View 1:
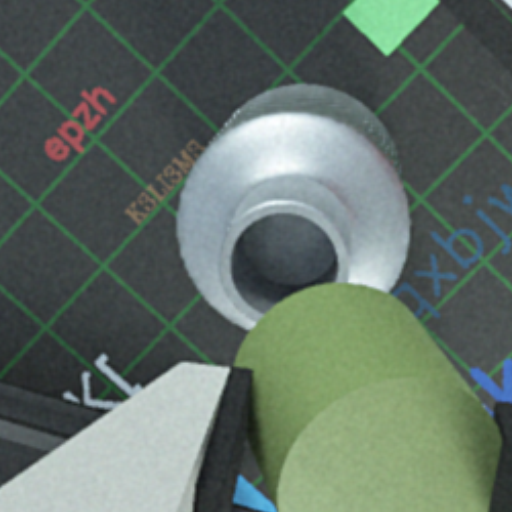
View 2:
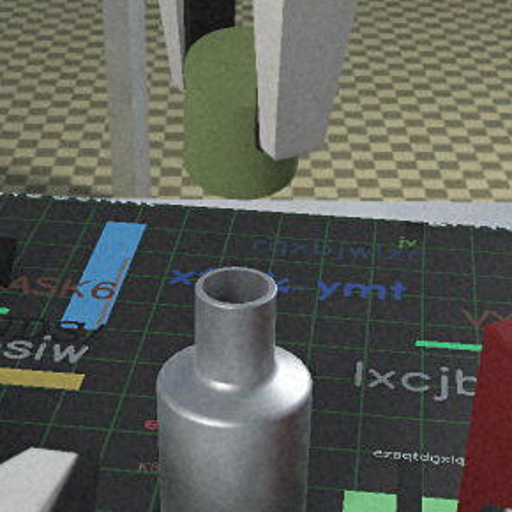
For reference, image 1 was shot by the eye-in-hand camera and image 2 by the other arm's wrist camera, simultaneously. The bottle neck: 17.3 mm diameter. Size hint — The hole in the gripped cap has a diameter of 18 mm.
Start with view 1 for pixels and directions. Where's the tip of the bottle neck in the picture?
(284, 266)
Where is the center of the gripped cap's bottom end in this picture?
(331, 375)
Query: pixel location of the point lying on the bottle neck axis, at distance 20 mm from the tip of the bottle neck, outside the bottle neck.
(274, 306)
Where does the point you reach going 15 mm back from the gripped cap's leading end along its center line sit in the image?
(371, 445)
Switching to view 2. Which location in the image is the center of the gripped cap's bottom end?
(240, 160)
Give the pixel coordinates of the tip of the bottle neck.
(235, 286)
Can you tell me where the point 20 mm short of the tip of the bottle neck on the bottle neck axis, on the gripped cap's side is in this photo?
(236, 199)
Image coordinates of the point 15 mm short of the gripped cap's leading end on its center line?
(245, 97)
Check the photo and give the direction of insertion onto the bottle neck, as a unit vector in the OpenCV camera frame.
[-0.02, 0.81, 0.59]
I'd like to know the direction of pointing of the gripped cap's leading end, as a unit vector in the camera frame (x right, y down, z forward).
[-0.06, 0.58, 0.81]
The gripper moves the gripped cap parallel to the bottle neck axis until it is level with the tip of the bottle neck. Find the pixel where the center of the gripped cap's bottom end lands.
(238, 305)
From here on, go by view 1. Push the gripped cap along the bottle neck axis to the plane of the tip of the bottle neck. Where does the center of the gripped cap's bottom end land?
(336, 298)
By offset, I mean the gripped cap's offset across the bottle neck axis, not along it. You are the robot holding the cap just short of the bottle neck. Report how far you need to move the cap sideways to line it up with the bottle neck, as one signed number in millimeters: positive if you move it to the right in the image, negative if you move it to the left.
-6.7 mm
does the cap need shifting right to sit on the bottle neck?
no
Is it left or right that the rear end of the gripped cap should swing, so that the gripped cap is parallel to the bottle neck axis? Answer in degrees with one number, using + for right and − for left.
-16
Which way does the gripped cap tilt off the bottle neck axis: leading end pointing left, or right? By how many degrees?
left, 16°
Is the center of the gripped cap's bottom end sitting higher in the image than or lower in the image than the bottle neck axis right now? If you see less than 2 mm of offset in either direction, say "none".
lower
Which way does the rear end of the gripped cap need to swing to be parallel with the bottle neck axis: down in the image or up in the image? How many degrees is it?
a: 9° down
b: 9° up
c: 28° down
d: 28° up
b
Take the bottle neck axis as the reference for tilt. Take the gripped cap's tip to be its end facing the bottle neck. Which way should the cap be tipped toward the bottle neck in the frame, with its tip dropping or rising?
dropping
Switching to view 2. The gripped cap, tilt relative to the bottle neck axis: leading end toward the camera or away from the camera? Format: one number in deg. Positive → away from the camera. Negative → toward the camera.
19
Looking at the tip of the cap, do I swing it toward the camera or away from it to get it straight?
Toward
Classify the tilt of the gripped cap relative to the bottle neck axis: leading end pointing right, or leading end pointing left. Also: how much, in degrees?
left, 2°
